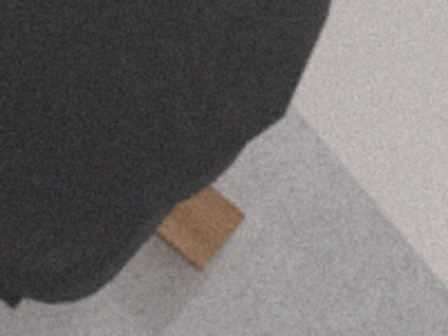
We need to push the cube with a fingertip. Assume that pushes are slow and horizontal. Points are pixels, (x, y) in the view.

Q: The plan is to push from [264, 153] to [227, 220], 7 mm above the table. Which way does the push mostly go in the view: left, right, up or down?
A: down

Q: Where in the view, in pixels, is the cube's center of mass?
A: [196, 223]

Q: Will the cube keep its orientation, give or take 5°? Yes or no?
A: No
